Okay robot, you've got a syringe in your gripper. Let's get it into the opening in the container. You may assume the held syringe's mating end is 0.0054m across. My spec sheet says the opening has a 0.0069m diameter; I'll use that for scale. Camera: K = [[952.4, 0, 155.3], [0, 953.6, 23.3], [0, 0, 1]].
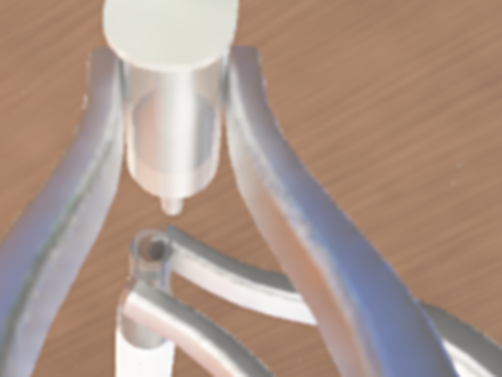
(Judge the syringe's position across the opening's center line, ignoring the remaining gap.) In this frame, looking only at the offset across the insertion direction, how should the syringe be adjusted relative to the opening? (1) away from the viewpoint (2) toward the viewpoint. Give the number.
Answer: 1
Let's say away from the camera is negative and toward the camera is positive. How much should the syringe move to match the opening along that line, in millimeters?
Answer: -2 mm
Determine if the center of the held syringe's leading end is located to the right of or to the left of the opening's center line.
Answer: right
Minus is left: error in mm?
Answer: 4 mm
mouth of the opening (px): (151, 248)
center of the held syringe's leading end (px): (172, 205)
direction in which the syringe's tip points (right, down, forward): [0.00, 0.63, 0.78]
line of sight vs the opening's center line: 25 deg
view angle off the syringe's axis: 28 deg
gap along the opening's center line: 26 mm
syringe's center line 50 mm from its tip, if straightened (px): (185, 65)
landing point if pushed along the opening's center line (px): (166, 259)
